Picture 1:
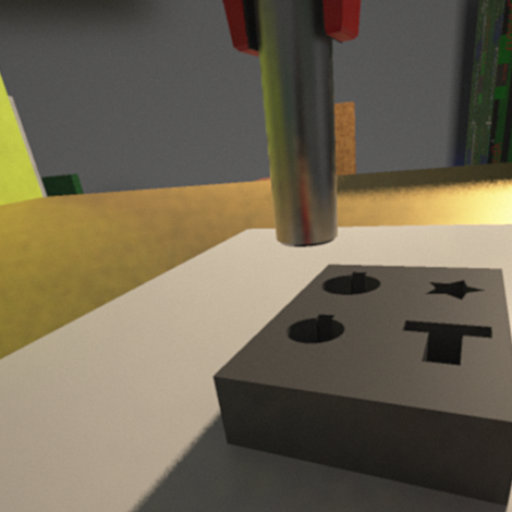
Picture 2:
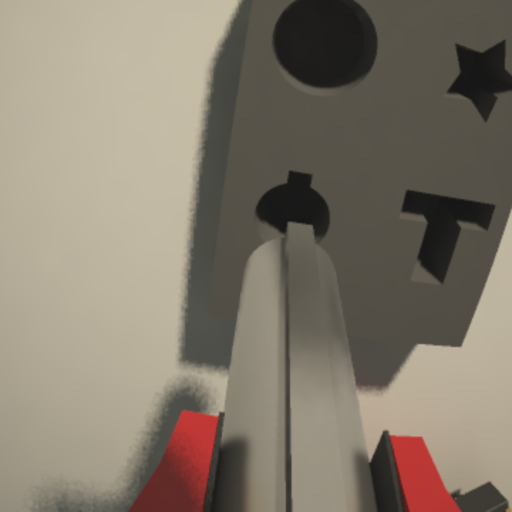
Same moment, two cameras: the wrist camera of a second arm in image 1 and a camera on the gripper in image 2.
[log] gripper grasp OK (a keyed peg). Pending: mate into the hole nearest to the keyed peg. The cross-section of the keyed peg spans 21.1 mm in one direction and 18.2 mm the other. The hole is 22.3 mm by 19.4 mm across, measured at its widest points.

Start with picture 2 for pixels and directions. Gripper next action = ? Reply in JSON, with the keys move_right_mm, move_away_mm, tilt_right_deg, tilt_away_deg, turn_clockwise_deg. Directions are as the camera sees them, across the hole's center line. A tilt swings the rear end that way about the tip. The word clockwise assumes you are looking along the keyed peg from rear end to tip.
{"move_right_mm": 0.4, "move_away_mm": 0.2, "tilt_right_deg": -1, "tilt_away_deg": 0, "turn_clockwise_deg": 0}

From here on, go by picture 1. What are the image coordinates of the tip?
[307, 240]

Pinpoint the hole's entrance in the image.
[315, 329]

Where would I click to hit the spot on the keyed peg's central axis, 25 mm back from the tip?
[301, 147]

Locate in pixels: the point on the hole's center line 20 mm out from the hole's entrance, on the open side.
[310, 271]

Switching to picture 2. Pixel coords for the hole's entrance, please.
[292, 219]

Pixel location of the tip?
[289, 275]

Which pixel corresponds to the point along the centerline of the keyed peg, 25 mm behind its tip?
[290, 352]

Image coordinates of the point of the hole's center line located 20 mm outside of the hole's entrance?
[291, 254]

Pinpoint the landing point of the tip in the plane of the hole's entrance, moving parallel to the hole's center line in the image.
[290, 218]

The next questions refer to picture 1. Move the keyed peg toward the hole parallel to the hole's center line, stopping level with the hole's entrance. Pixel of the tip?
[314, 329]

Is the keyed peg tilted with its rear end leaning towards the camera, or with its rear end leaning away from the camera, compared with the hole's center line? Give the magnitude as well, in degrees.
0 degrees
